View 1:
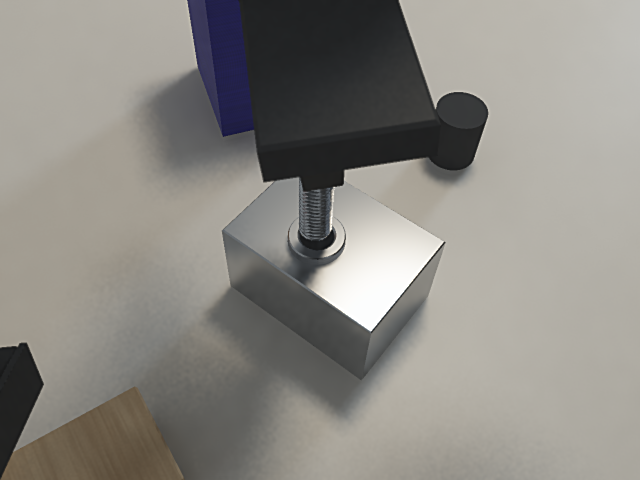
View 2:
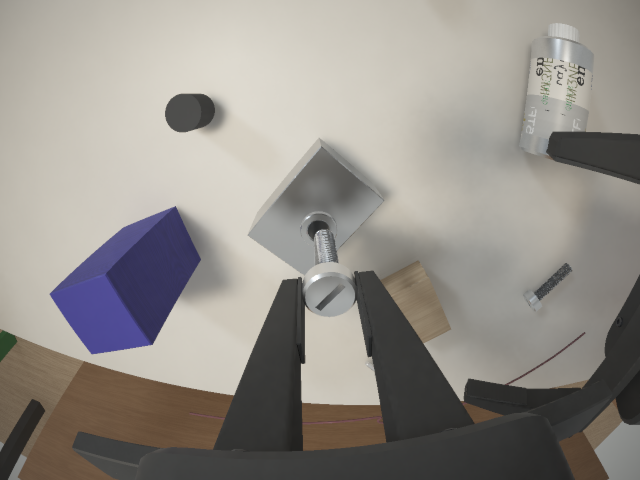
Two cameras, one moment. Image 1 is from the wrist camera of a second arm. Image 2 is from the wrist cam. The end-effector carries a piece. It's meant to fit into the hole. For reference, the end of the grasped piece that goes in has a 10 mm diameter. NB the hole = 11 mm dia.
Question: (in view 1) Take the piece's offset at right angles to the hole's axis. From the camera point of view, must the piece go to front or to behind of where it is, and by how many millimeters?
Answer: To behind, 2.4 mm
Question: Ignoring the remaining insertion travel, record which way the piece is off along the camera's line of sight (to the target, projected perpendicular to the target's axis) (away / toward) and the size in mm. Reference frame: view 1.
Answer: Toward, 2.4 mm
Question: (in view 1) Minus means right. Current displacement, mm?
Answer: 0.7 mm
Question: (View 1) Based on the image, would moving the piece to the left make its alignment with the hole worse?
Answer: Yes
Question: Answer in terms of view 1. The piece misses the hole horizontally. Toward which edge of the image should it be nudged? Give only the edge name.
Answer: right
